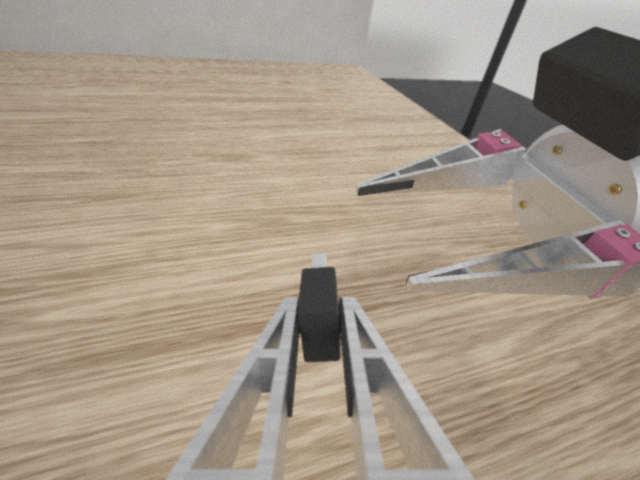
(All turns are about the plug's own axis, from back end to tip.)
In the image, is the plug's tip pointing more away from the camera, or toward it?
Away
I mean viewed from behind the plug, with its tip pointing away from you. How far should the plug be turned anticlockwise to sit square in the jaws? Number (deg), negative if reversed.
-4
